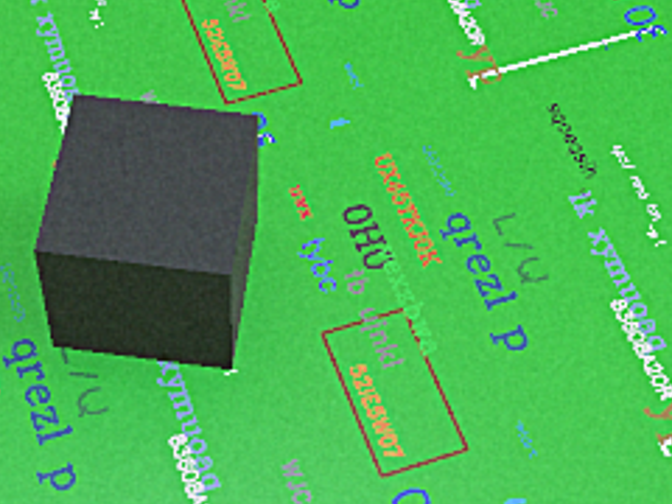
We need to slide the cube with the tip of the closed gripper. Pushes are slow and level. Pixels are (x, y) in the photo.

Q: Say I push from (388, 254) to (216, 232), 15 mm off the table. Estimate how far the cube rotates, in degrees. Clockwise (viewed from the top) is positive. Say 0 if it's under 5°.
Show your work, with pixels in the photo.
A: In the photo, it goes mostly left.
The center of mass is at (153, 233). Projected to the push's height, it's at (155, 257).
The push's line passes above the center of mass.
Pushing left, above the center of mass, turns it counterclockwise.
Answer: -16
